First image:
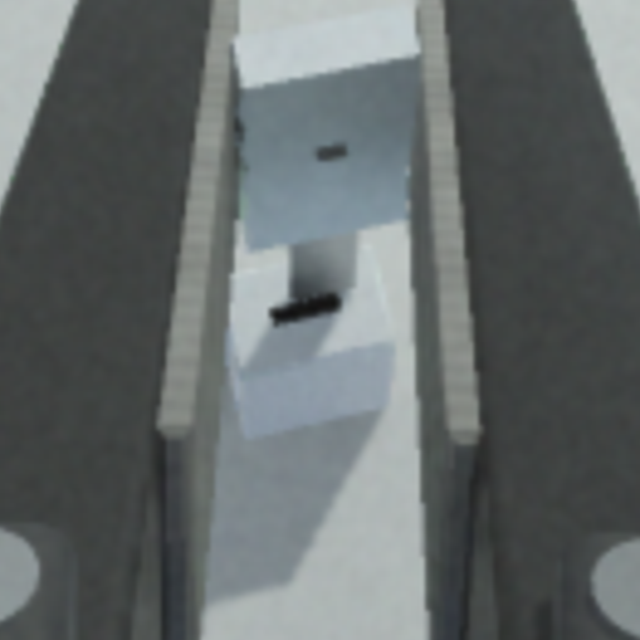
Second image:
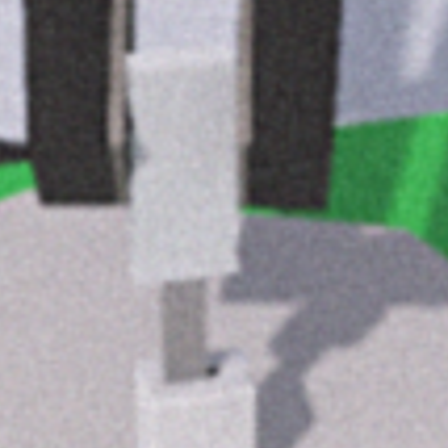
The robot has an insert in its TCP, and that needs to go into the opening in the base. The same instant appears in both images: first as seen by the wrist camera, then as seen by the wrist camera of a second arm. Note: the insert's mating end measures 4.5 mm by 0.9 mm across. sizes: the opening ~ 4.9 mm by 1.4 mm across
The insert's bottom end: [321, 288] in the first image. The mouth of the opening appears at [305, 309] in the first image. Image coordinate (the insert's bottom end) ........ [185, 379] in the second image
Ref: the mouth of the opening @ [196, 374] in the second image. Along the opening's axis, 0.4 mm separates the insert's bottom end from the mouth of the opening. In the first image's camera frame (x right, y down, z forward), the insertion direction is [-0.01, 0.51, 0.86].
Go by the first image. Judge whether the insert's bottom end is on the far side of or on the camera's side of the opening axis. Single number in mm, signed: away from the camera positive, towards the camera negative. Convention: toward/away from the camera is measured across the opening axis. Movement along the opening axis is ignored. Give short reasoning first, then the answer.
The first image: lower end at [321, 288], opening at [305, 309]
The second image: lower end at [185, 379], opening at [196, 374]
Let g be the gap along the axis, d the offset away from the first image's camera, and s the offset to the right in the first image
s ≈ 1.1 mm
In the first image it looks 1.3 mm out along the axis: 0.32 g + 0.95 d - 0.01 s = 1.3
In the second image it looks -0.5 mm out along the axis: 0.78 g - 0.62 d = -0.5
Solving: g = 0.4 mm, d = 1.3 mm
Answer: 1.3

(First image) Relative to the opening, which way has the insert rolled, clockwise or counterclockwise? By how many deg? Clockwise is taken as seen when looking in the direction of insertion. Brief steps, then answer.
Across its lower end, its midline runs from [288, 295] to [354, 281]
Matched to the opening, that would run from [288, 296] to [354, 281]
So it's rolled about 1° clockwise
Answer: 1° clockwise

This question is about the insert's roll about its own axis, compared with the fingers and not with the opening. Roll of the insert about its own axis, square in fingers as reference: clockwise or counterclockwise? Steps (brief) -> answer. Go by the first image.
Across its lower end, its midline runs from [288, 295] to [354, 281]
Square in the fingers, that would run from [288, 288] to [355, 289]
So it's rolled about 13° counterclockwise
Answer: Counterclockwise

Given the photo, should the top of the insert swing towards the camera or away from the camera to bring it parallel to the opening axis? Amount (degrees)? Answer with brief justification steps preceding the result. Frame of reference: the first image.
If it were straight, the insert would be seen about 19° from end-on
It's seen about 20° from end-on
Its top leans 20 - 19 = 1° away from the camera, so its lower end points towards the camera
Answer: 1° towards

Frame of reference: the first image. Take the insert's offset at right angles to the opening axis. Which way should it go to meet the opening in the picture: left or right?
Left

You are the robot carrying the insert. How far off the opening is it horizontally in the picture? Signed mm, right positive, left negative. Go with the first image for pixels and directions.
+1.1 mm

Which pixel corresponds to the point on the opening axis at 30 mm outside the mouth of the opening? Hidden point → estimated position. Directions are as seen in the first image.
[302, 127]

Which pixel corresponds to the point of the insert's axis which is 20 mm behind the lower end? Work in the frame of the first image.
[324, 170]

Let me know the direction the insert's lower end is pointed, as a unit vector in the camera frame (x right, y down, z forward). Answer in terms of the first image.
[-0.02, 0.52, 0.86]

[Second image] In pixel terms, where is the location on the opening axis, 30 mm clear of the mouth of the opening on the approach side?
[196, 111]

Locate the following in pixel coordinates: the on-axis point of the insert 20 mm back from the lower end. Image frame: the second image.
[183, 211]

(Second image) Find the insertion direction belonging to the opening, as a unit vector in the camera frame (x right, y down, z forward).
[-0.02, 0.69, 0.73]

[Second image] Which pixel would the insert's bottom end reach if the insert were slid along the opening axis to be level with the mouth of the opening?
[185, 382]

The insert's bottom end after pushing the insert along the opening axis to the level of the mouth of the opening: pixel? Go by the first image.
[321, 290]
